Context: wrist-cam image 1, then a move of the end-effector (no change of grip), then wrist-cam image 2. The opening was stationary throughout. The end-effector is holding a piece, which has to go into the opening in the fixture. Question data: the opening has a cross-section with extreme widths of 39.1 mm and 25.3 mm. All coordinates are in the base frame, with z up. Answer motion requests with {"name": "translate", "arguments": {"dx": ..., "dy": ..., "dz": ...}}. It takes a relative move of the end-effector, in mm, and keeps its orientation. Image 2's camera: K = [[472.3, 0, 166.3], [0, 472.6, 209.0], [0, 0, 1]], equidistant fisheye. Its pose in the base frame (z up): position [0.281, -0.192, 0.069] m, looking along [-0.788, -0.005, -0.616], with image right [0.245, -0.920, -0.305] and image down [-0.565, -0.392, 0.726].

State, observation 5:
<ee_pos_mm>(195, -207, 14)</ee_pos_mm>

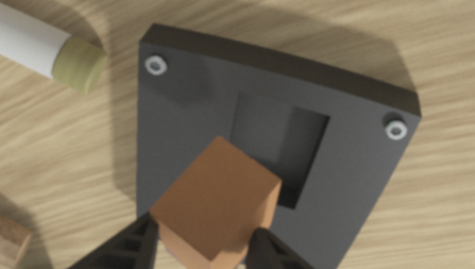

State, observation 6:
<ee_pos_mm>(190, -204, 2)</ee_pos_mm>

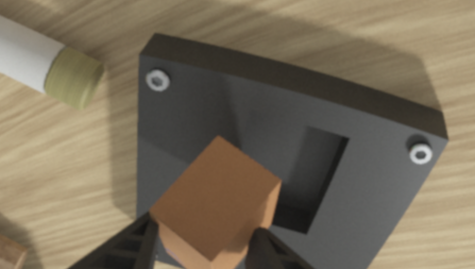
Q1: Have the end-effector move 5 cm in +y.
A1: {"name": "translate", "arguments": {"dx": 0, "dy": 50, "dz": 0}}
